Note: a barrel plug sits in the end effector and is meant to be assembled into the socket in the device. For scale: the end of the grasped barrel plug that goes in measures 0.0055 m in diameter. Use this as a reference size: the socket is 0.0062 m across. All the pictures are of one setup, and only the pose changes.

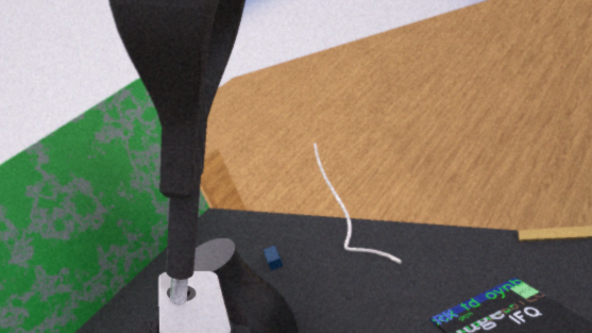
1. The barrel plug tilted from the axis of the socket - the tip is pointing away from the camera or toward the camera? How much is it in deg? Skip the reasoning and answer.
Toward, 2°
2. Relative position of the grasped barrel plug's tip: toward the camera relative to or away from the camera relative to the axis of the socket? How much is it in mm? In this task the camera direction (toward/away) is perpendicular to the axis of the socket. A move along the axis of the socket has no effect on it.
Toward, 5.3 mm

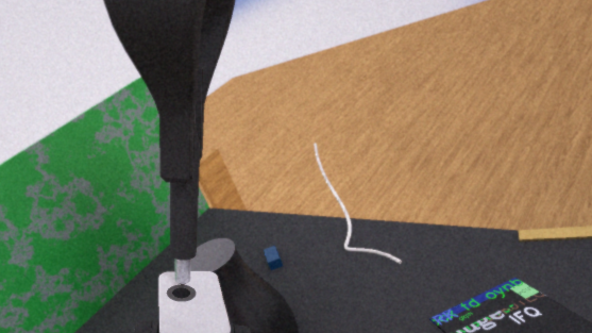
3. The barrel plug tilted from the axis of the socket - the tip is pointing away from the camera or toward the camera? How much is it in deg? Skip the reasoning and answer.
Away, 1°
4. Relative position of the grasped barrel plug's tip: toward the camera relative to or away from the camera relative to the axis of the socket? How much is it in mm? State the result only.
Away, 2.9 mm

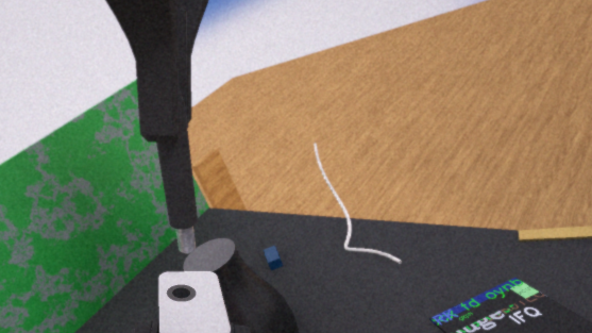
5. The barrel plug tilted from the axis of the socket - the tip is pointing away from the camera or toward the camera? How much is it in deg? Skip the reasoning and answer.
Away, 9°
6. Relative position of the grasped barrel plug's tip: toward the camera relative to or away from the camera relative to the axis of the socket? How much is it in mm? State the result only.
Toward, 0.3 mm

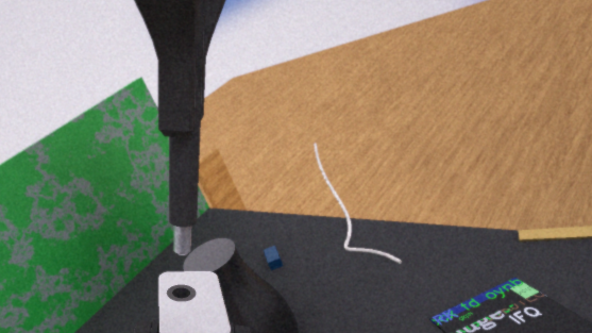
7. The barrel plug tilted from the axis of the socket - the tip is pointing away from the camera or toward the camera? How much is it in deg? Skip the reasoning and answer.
0°
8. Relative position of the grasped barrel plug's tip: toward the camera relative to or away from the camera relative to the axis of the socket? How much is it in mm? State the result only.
0.0 mm
